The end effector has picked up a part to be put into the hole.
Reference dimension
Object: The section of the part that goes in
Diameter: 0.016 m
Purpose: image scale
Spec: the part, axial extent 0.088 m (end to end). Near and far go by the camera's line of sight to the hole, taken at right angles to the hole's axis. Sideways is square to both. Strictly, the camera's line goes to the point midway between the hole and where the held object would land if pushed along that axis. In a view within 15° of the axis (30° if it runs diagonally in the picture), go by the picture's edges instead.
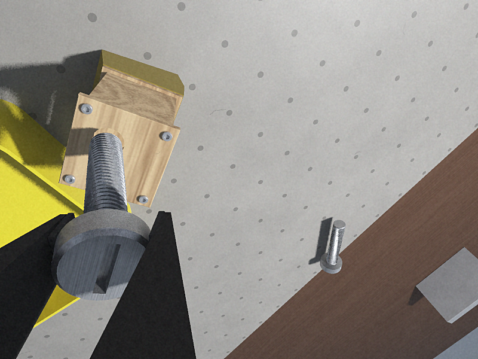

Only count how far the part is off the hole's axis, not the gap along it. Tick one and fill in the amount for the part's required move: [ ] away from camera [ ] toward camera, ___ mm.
Away from camera, 1.0 mm
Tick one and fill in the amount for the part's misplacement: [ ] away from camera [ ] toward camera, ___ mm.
Toward camera, 1.0 mm
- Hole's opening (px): [108, 142]
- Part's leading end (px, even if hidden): [105, 145]
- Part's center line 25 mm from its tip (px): [106, 169]
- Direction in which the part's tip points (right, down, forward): [-0.32, -0.51, 0.80]
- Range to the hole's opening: 19.3 cm
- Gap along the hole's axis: 6.3 mm
